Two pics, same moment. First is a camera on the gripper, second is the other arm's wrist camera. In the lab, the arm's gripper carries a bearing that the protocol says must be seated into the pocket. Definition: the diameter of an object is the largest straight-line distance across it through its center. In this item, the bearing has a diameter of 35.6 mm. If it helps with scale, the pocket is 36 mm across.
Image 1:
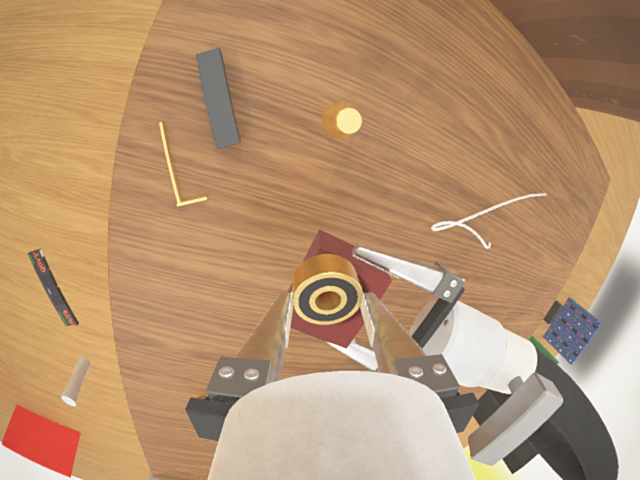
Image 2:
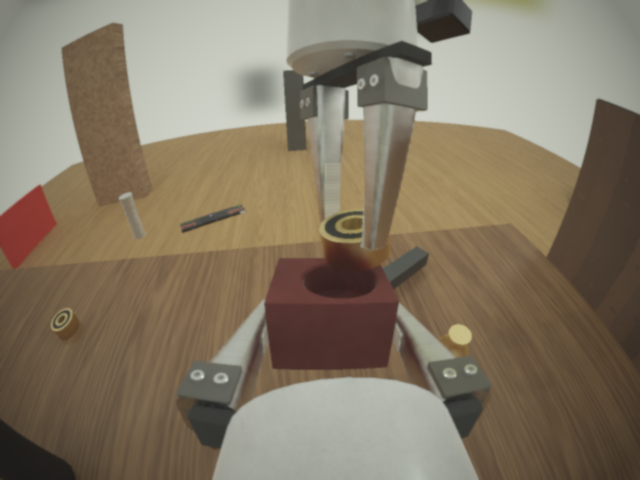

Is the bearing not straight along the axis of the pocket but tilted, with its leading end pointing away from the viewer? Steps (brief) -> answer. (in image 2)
If it were straight, the bearing would be seen about 69° from end-on
It's seen about 57° from end-on
Its back end leans 69 - 57 = 12° toward the viewer, so its leading end points away from the viewer
=> yes
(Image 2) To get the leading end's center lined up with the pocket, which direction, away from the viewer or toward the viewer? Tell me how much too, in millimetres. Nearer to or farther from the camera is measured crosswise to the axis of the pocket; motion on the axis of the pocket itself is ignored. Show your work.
Image 2: leading end at (356, 250), pocket at (339, 278)
Image 1: leading end at (324, 281), pocket at (339, 298)
Let g be the gap along the axis, d the offset away from image 2's camera, and s the offset to the right in image 2
s ≈ 8.0 mm
In image 2 it looks 14.7 mm out along the axis: 0.89 g + 0.45 d - 0.02 s = 14.7
In image 1 it looks -10.7 mm out along the axis: 0.5 g - 0.59 d - 0.64 s = -10.7
Solving: g = 8.3 mm, d = 16.5 mm
=> toward, 16.5 mm
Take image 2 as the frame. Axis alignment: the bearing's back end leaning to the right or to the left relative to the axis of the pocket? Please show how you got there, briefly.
Leading end at (356, 250)
10 mm back along its center line: (355, 234)
If it were straight, that would be at (357, 232)
The difference has a component of 2.6 px to the left
At about 1.94 px/mm, that's 2.6 / 1.94 = 1.3 mm
Its back end leans asin(1.3 / 10) = 7° that way, so its leading end points to the right
=> left
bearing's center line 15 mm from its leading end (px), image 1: (328, 299)
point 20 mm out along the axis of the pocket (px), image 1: (342, 316)
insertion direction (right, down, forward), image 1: [-0.01, -0.30, 0.95]
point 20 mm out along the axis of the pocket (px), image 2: (341, 239)
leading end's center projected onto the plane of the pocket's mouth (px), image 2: (356, 264)
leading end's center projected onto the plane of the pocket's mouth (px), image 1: (324, 274)
